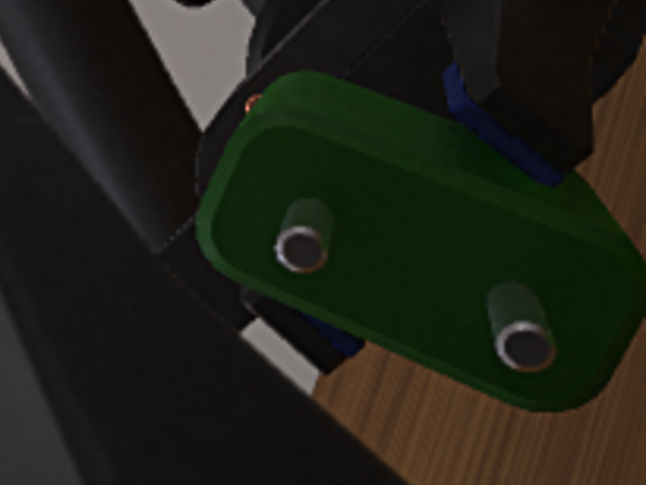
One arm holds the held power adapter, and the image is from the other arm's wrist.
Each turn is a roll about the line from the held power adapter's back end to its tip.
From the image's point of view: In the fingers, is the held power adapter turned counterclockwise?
Yes
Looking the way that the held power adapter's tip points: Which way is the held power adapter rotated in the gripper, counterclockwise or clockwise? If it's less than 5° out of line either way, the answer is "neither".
Clockwise
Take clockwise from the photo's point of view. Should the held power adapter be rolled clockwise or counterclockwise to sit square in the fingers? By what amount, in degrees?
Clockwise, 20°
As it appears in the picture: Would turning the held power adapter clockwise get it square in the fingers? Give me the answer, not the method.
Yes
